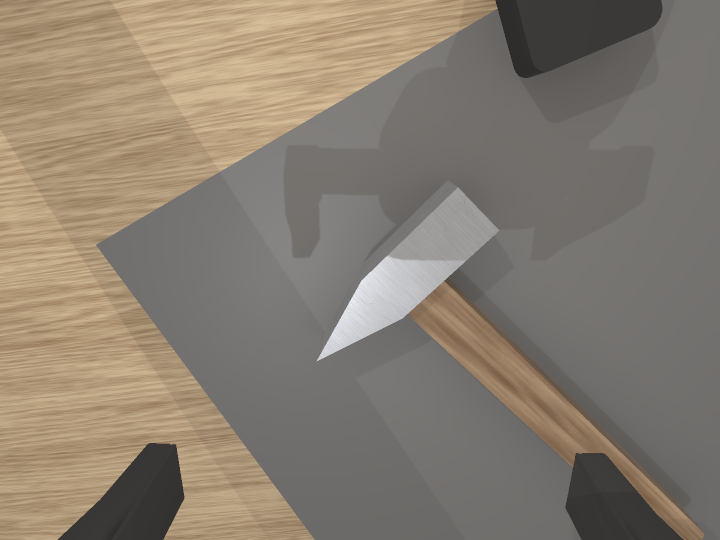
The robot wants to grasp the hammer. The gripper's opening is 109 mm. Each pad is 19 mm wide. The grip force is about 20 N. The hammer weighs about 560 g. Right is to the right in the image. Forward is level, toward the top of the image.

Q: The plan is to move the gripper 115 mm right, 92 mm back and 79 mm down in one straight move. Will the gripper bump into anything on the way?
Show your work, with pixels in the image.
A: Path of the gripper's tip: (373, 476) to (594, 506)
Height above the table: 120 mm to 41 mm
Nothing is in the way.
Answer: No.
